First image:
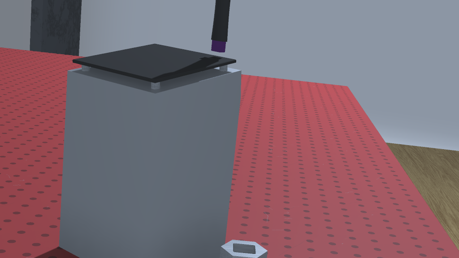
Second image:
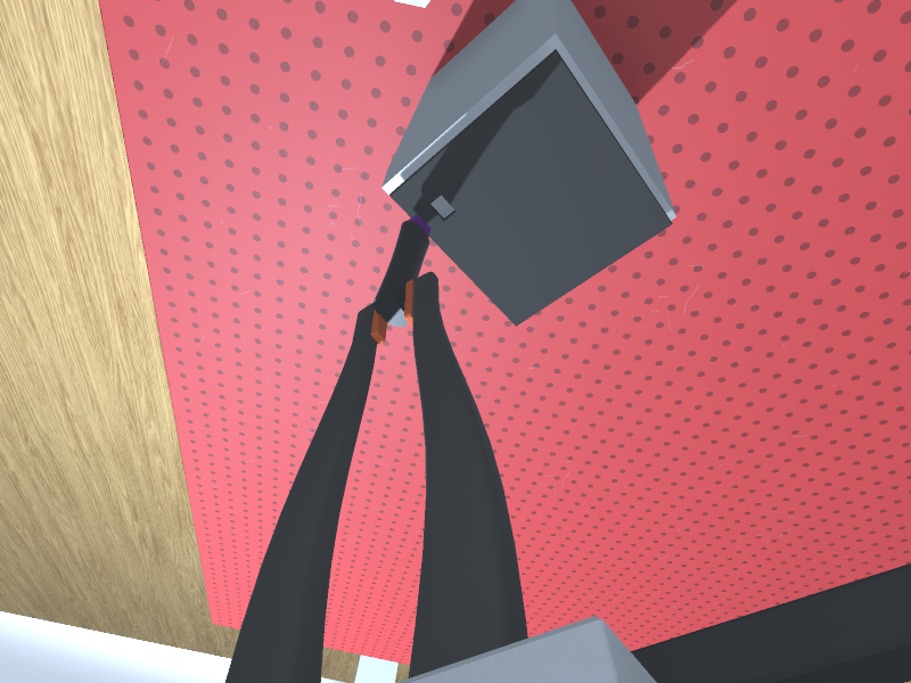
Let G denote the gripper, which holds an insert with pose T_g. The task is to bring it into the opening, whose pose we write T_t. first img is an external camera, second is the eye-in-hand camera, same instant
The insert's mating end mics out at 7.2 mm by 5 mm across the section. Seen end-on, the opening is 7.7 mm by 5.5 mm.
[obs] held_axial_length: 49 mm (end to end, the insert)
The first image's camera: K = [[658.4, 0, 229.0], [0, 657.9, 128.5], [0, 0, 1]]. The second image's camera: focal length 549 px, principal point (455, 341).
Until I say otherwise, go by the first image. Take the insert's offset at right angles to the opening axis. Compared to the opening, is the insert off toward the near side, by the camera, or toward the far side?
Toward the far side, 5.6 mm.
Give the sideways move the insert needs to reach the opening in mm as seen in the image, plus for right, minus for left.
-7.5 mm
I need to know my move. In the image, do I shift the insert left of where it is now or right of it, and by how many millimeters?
Left of it, 7.5 mm
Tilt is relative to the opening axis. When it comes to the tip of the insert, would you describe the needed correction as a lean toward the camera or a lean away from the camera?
Away
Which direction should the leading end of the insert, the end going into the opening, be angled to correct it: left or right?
right
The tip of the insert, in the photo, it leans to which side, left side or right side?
left
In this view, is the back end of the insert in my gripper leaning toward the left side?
No
